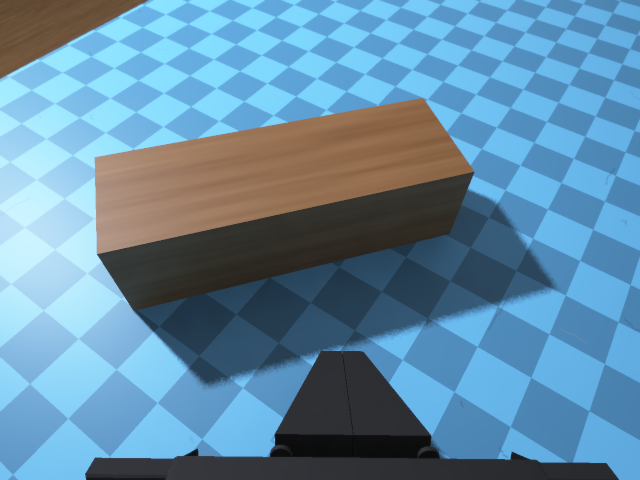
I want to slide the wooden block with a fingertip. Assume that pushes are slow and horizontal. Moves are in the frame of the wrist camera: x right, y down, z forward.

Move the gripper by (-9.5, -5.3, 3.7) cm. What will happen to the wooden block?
It slides, and turns clockwise by about 25° (seen from above).
